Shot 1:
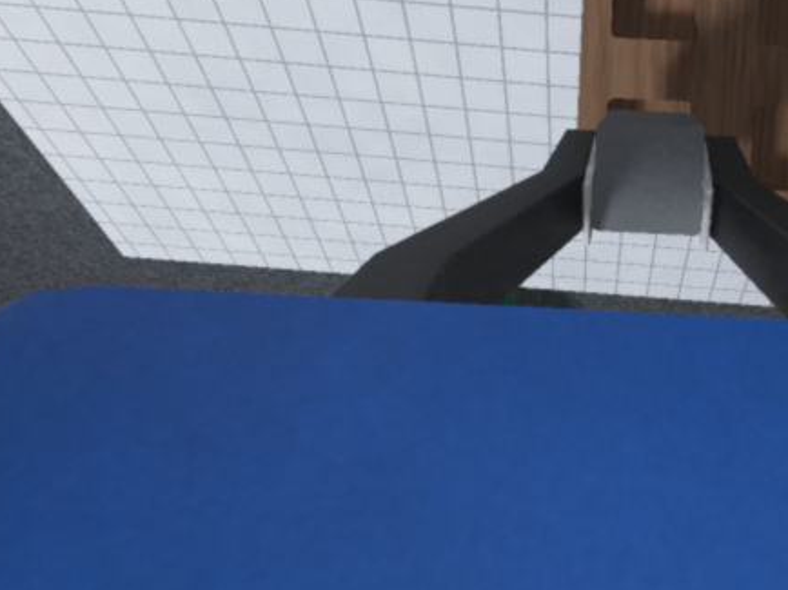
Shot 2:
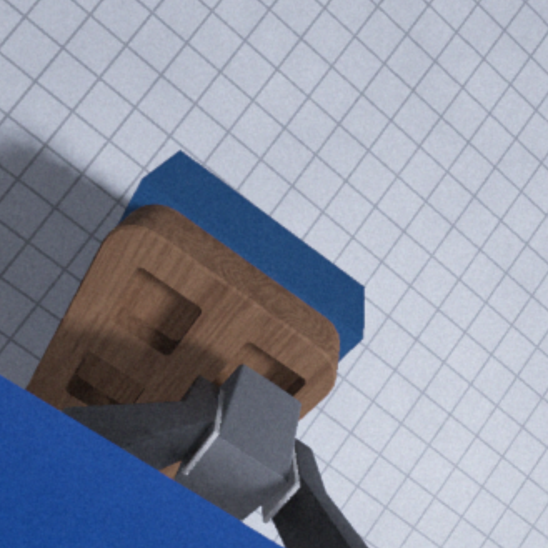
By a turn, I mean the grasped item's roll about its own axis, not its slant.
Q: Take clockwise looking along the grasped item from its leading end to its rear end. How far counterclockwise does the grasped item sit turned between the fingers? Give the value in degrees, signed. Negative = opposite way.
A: 0.0
